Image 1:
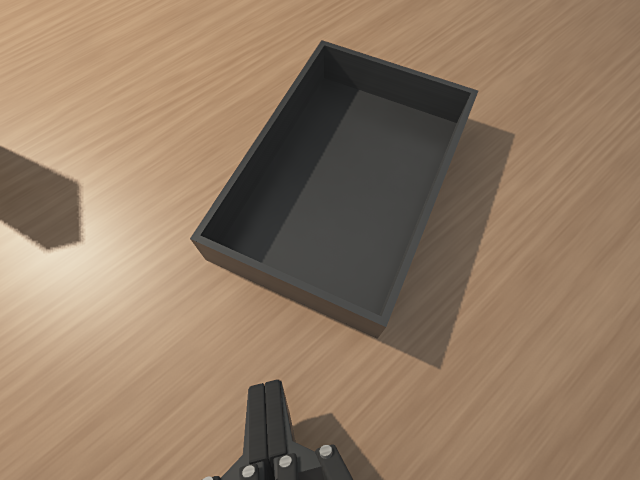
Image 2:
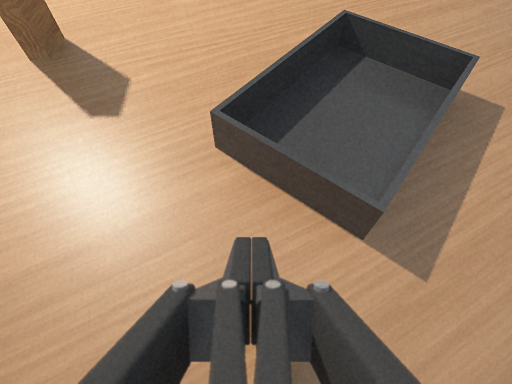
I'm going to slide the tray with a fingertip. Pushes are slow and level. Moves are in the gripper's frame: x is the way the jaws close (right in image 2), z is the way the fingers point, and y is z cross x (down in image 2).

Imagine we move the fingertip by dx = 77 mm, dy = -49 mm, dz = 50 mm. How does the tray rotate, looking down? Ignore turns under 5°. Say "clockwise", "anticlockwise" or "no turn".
anticlockwise

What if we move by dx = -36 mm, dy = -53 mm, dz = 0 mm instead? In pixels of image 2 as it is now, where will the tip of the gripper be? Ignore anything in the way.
(170, 148)

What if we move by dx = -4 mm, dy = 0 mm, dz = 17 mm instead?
(244, 247)

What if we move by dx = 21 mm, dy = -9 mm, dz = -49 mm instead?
(319, 305)
